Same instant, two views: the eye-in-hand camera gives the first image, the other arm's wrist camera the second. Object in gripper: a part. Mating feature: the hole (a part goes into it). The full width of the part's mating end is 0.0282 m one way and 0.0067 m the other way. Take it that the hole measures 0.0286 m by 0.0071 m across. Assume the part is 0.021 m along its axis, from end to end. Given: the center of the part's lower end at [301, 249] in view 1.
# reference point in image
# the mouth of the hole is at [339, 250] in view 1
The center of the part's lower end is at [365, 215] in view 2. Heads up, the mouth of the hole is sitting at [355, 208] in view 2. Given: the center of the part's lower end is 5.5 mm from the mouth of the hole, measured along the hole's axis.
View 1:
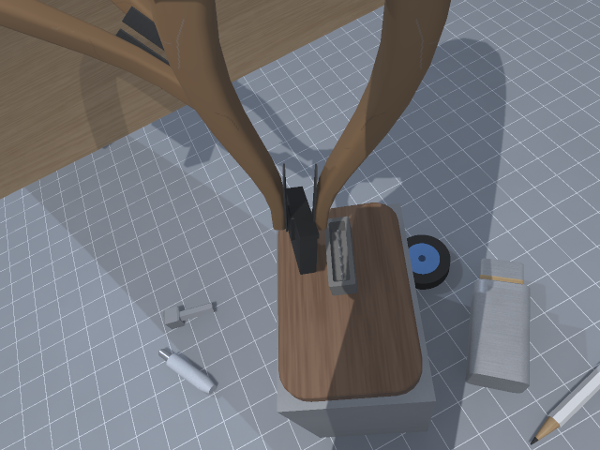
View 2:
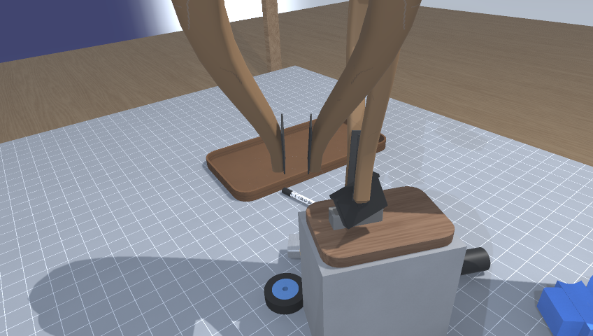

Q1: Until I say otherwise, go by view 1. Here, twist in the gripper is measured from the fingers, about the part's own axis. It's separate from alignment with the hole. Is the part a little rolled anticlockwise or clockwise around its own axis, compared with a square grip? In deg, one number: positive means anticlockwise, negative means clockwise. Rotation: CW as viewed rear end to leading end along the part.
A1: 12
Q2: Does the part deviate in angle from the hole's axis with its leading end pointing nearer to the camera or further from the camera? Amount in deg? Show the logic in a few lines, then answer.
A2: Leading end at [301, 249]
20 mm back along its center line: [301, 212]
If it were straight, that would be at [290, 225]
The difference has a component of 9.5 px further from the camera
At about 2.15 px/mm, that's 9.5 / 2.15 = 4.4 mm
Its rear end leans asin(4.4 / 20) = 13° that way, so its leading end points nearer to the camera
Final answer: Nearer, 13 degrees
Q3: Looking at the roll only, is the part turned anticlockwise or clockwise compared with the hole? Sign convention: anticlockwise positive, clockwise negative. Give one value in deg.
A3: 12
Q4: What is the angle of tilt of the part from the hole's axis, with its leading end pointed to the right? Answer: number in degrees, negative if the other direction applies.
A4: -16
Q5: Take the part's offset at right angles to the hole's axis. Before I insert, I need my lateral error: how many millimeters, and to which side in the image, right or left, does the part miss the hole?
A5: 14.8 mm, left
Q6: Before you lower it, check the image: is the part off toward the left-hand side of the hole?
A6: Yes
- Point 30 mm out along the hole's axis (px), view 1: [327, 212]
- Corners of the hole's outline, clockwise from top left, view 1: [328, 222], [344, 220], [350, 280], [333, 282]
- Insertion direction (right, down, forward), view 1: [0.21, 0.51, 0.84]
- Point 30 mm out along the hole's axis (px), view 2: [357, 166]
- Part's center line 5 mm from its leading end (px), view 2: [363, 208]
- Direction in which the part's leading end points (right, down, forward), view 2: [0.37, 0.86, 0.35]
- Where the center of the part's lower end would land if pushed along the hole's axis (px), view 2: [365, 223]
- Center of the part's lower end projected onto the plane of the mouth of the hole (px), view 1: [303, 255]
